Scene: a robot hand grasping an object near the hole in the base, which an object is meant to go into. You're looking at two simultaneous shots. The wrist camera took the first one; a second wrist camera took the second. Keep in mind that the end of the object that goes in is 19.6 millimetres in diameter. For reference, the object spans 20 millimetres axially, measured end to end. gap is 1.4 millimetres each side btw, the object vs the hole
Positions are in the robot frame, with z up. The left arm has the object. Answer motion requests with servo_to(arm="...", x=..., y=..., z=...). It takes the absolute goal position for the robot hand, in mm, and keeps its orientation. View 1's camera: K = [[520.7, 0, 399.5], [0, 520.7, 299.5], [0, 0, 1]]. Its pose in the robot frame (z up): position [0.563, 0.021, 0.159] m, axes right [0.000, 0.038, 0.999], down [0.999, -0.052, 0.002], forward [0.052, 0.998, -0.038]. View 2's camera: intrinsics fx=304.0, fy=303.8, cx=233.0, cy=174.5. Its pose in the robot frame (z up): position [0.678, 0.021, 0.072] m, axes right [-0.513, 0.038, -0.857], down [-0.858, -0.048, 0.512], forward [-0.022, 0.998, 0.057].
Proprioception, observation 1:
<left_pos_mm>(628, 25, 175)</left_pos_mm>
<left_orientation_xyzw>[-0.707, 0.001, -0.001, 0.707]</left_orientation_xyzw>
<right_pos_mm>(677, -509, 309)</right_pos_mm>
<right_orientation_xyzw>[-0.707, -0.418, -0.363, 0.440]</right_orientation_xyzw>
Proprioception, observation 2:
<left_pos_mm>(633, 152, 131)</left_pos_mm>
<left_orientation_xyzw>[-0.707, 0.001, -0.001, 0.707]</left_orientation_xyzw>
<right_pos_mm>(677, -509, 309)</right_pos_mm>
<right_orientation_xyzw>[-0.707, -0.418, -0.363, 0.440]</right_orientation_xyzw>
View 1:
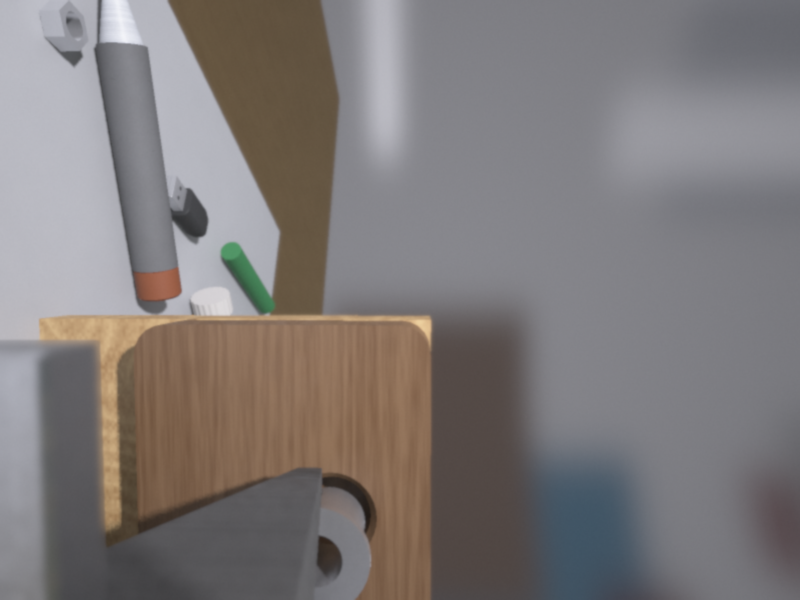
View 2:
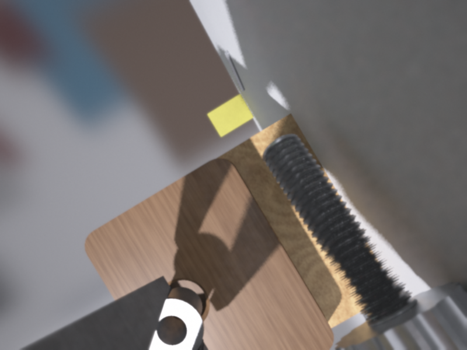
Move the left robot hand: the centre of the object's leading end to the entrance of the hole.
servo_to(arm="left", x=633, y=154, z=131)
